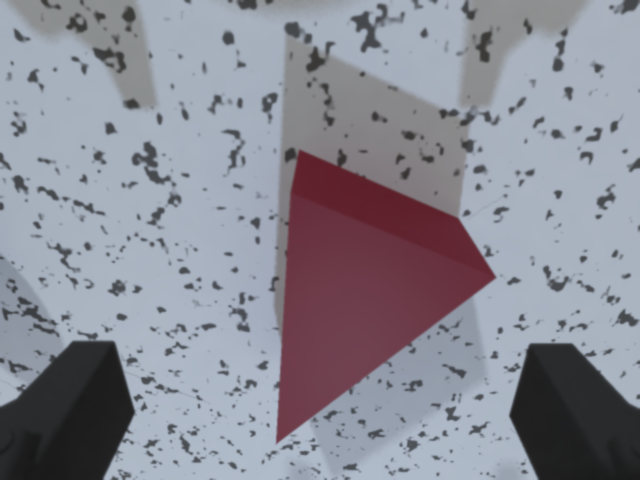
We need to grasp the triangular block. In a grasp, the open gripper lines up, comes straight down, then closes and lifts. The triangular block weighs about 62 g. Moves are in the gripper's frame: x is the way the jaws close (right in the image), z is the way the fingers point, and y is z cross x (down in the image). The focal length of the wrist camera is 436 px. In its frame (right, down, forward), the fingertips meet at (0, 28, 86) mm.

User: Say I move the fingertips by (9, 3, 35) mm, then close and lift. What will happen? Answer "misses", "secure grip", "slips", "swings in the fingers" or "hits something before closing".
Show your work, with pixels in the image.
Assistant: Open fingertips: (213, 291) and (498, 293)
Their height above the table: 24 mm
Way in: clear.
The fingers overlap it by 10 mm from their tips.
Width at the pads: 45 mm
Once gripped, the pads press on it about 20° from head-on.
Weight: about 62 g
Center of mass: (346, 283), 6 mm horizontally from the middle of where it's gripped
The pads can hold that.
Answer: secure grip

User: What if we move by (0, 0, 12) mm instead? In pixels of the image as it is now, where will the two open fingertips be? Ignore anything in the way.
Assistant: (148, 337) and (496, 339)

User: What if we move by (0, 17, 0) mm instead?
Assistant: (143, 438) and (501, 441)
